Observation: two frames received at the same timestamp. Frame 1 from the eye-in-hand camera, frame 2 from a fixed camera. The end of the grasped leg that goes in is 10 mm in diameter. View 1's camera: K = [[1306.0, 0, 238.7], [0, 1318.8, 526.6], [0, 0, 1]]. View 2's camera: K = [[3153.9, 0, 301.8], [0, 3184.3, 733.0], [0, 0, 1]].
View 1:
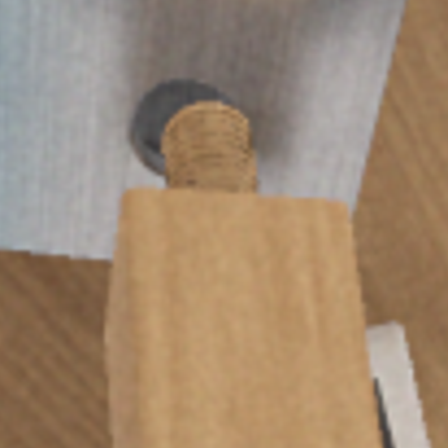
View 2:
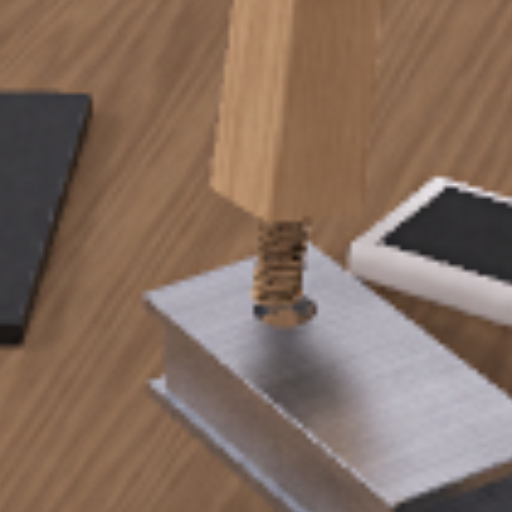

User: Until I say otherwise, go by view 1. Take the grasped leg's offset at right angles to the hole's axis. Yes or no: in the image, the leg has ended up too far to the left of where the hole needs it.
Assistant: No
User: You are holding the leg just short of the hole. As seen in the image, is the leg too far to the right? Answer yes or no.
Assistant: Yes
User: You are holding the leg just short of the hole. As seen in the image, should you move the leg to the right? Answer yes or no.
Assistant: No
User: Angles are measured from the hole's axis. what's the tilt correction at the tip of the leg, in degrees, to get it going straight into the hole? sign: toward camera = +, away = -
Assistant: -12°
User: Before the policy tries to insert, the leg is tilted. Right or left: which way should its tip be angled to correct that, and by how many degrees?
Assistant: Right, 3 degrees
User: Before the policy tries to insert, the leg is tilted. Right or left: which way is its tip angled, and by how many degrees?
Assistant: Left, 3 degrees
